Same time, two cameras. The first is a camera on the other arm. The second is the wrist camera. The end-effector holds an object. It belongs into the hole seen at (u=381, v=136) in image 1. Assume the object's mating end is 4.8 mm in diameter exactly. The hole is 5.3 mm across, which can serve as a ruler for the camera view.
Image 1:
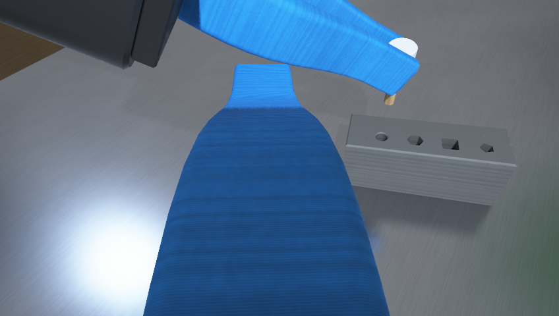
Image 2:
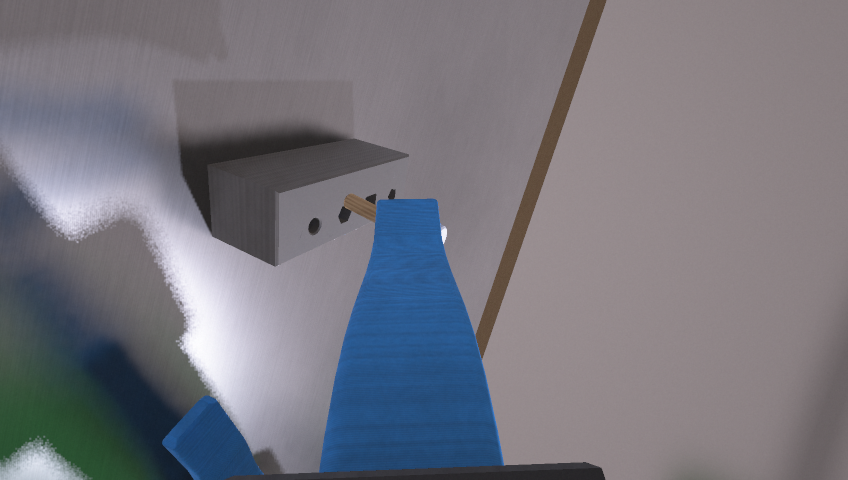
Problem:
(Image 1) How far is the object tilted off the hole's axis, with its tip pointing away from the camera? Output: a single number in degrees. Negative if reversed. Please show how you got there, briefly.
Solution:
If it were straight, the object would be seen about 54° from end-on
It's seen about 46° from end-on
Its tail end leans 54 - 46 = 8° closer to the camera, so its tip points farther from the camera
Final answer: 8

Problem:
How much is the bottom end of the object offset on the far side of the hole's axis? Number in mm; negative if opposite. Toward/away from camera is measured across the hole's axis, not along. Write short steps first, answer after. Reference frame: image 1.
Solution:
Image 1: tip at (388, 102), hole at (381, 136)
Image 2: tip at (347, 199), hole at (315, 226)
Let g be the gap along the axis, d the offset away from image 1's camera, and s the offset to the right in image 1
s ≈ 0.3 mm
In image 1 it looks 16.4 mm out along the axis: 0.74 g + 0.67 d = 16.4
In image 2 it looks 5.7 mm out along the axis: 0.8 g - 0.28 d + 0.53 s = 5.7
Solving: g = 11.2 mm, d = 12.1 mm
Final answer: 12.1
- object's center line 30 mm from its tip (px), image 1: (402, 49)
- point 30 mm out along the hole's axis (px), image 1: (391, 82)
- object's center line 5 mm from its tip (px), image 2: (361, 206)
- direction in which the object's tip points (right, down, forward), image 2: [-0.85, -0.43, 0.30]
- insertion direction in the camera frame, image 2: [-0.86, -0.33, 0.39]
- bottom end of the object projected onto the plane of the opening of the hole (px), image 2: (319, 189)
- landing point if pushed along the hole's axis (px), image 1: (385, 120)

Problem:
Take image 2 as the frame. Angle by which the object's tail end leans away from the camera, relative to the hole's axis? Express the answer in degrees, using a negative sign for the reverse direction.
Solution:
5

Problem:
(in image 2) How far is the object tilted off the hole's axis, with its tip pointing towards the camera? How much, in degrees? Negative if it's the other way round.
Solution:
5

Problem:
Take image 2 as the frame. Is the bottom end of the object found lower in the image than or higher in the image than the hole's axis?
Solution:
higher

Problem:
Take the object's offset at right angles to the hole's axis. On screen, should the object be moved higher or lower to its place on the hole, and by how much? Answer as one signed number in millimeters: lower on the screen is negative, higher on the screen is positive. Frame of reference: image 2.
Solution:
-11.2 mm
